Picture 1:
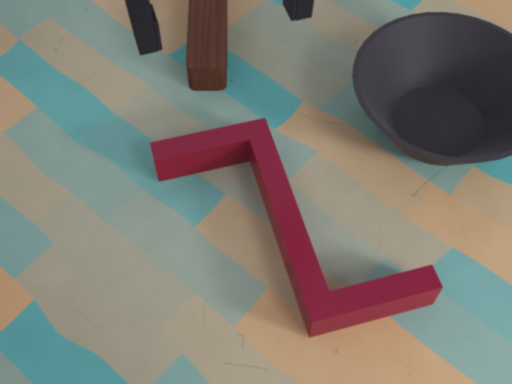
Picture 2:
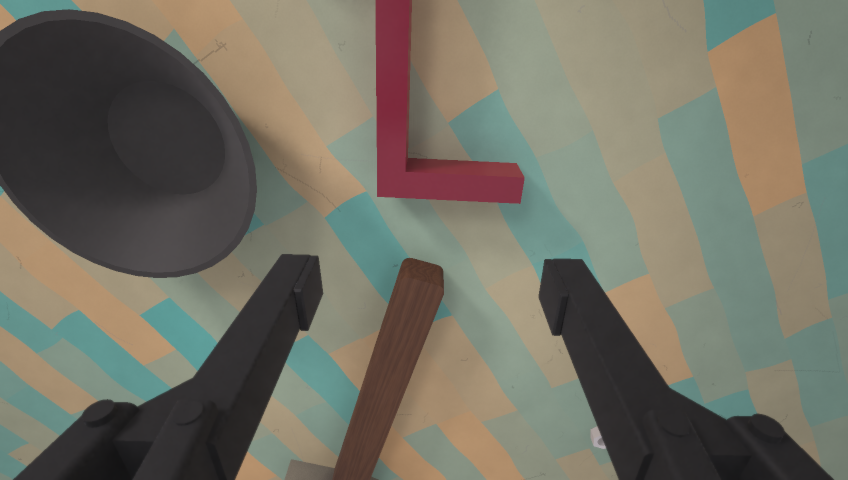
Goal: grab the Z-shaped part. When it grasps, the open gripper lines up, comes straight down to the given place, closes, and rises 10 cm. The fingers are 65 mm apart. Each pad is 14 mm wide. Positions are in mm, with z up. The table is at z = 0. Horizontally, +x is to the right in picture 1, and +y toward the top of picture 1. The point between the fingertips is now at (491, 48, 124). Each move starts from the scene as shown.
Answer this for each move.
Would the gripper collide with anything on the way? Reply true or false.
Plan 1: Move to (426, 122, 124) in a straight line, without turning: false
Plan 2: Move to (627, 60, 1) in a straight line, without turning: true
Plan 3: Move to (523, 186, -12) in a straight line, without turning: true
